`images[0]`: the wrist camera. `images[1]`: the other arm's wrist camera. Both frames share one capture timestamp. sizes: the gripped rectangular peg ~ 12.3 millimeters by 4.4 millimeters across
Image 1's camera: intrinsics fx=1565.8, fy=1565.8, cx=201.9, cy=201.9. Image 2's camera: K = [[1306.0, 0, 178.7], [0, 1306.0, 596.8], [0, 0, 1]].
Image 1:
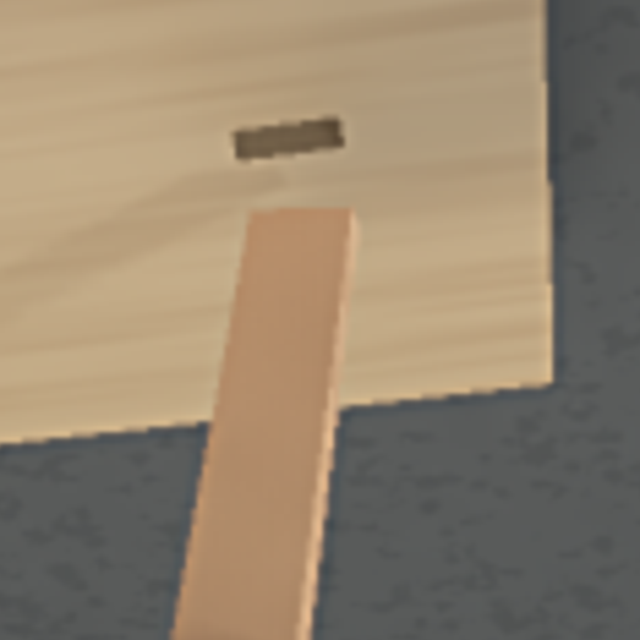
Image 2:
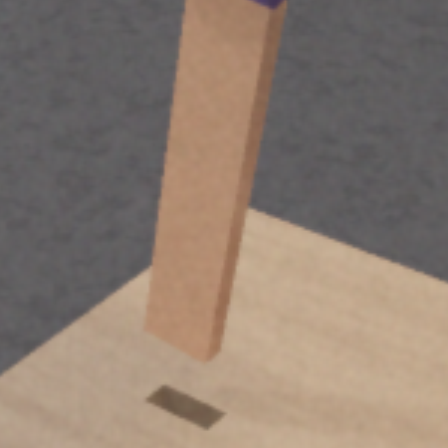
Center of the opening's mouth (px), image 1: [287, 139]
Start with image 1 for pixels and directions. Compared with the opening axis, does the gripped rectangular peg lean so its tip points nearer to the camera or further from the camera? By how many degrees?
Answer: 1° nearer
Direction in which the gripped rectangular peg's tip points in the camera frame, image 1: [0.16, -0.76, 0.63]
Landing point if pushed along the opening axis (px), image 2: [183, 400]
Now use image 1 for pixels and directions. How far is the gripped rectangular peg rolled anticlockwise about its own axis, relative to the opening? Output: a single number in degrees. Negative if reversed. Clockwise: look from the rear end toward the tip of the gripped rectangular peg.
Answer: 3
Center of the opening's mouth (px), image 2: [185, 406]
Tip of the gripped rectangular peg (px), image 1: [304, 220]
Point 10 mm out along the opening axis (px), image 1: [291, 199]
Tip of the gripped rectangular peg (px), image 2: [181, 340]
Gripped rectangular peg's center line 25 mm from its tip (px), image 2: [202, 212]
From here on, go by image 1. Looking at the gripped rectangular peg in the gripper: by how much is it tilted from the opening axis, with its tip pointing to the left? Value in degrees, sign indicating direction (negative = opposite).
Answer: -10
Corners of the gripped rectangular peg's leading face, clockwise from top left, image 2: [143, 329], [158, 316], [220, 350], [205, 364]
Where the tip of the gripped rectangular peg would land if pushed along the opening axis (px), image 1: [299, 144]
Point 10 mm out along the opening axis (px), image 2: [184, 358]
